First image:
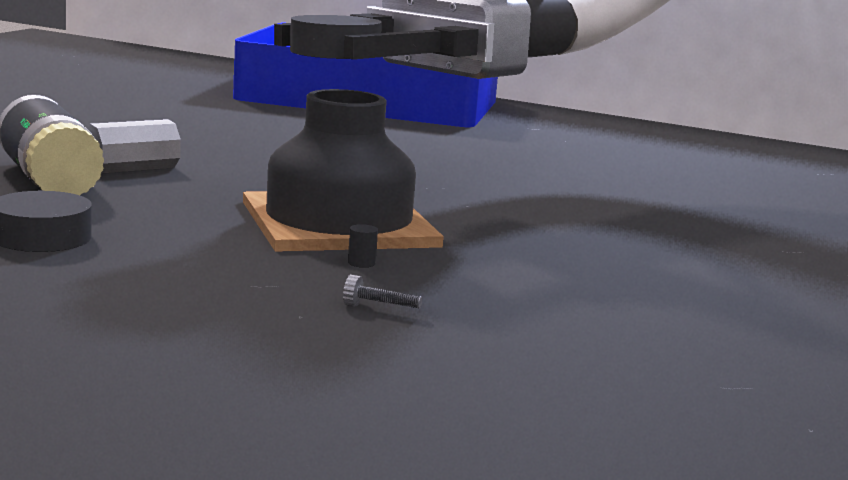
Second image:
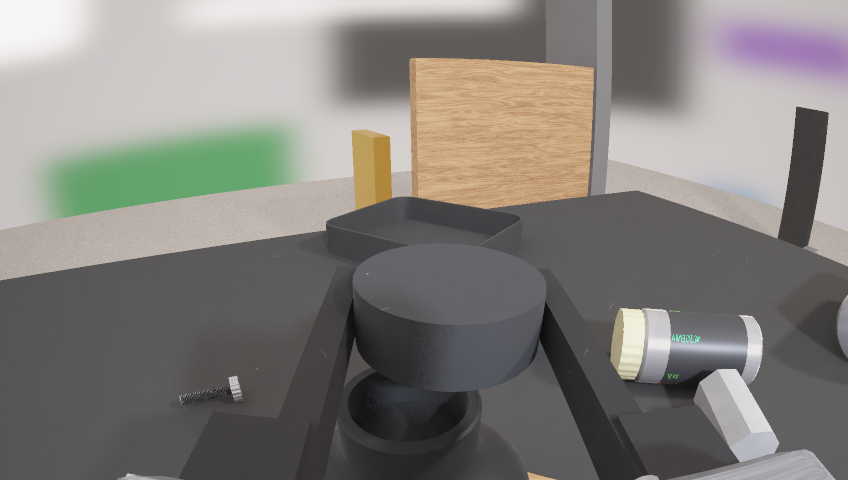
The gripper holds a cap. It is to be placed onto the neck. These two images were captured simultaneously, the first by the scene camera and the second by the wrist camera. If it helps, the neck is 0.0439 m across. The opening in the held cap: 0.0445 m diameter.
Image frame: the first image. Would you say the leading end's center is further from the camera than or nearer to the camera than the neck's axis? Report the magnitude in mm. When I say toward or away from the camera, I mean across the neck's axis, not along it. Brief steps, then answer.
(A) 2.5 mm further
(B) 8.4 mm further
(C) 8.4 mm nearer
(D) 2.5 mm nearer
The first image: leading end at [335, 52], neck at [346, 96]
The second image: leading end at [446, 336], neck at [407, 399]
Let g be the gap along the axis, d the offset away from the first image's camera, and s the offset to the right in the first image
s ≈ -7.6 mm
In the first image it looks 23.5 mm out along the axis: 0.98 g + 0.19 d = 23.5
In the second image it looks 11.3 mm across the axis (right is positive): 0.69 d - 0.72 s = 11.3
Solving: g = 22.3 mm, d = 8.4 mm
Answer: B

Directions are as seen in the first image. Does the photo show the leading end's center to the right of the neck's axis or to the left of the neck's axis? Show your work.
Leading end at [335, 52], neck at [346, 96]
Gap along the axis ≈ 22.4 mm
Pushed straight on, it lands at [333, 92]
Its miss has a component of 13.9 px to the left
Scale that way ≈ 1.82 px/mm
Offset = 13.9 / 1.82 = 7.6 mm
Answer: left

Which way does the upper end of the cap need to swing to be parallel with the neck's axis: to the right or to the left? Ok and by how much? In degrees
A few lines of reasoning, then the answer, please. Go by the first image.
Leading end at [335, 52]
10 mm back along its center line: [335, 34]
If it were straight, that would be at [336, 34]
The difference has a component of 0.5 px to the left
At about 1.84 px/mm, that's 0.5 / 1.84 = 0.3 mm
Its upper end leans asin(0.3 / 10) = 2° that way, so its leading end points to the right
Answer: 2 degrees right

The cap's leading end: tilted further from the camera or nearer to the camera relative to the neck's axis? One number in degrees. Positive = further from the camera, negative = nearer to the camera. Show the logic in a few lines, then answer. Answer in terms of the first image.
If it were straight, the cap would be seen about 81° from end-on
It's seen about 83° from end-on
Its upper end leans 83 - 81 = 2° further from the camera, so its leading end points nearer to the camera
Answer: -2
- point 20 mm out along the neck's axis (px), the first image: [348, 60]
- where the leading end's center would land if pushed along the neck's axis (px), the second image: [446, 399]
